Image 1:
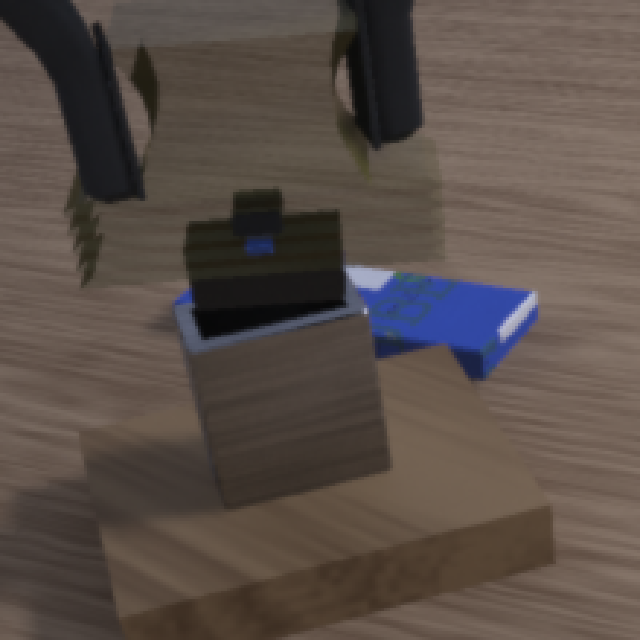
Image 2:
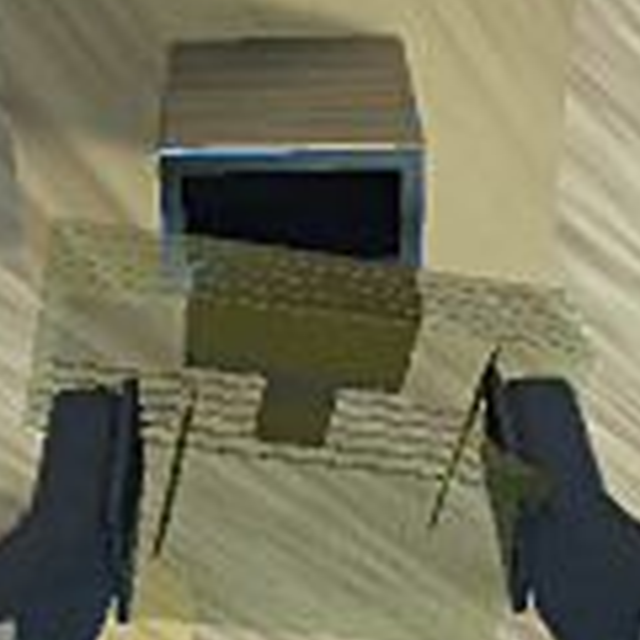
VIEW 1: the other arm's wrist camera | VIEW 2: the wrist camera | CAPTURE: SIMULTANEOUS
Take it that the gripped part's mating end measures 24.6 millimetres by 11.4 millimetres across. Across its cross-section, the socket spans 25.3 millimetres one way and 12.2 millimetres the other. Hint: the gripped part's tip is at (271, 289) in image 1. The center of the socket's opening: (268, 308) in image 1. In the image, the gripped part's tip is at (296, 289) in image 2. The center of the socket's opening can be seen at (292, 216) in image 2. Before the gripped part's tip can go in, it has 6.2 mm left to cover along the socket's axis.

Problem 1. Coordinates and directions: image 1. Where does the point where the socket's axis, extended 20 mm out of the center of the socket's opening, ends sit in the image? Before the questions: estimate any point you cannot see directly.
(246, 194)
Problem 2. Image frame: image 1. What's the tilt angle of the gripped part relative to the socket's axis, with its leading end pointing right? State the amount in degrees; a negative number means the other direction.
-2.6
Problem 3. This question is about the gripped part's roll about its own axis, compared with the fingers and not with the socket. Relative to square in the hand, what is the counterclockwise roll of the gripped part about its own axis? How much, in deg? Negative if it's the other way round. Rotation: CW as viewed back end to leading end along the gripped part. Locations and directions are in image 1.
-12.8
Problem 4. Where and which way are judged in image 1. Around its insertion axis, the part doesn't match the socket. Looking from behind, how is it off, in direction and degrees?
Clockwise by 12.8°
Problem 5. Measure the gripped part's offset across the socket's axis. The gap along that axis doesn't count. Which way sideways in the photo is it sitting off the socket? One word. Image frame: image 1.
right
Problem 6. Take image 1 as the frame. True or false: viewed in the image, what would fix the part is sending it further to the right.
False
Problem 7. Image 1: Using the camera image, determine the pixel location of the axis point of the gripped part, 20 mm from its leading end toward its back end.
(254, 168)
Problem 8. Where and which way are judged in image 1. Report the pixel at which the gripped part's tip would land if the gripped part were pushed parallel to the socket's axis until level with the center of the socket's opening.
(278, 323)
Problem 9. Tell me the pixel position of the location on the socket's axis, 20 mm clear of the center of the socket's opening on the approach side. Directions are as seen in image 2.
(296, 312)
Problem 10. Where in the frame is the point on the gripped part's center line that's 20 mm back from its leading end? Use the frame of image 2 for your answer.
(310, 395)
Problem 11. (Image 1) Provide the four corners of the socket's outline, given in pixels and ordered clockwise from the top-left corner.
(189, 309), (332, 277), (349, 306), (201, 341)
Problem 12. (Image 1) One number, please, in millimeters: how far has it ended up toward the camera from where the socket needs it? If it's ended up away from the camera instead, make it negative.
+6.1 mm
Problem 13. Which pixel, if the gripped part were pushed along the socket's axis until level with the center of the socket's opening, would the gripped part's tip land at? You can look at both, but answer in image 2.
(295, 261)
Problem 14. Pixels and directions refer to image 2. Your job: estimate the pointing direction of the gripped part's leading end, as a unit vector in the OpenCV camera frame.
[-0.06, -0.52, 0.85]
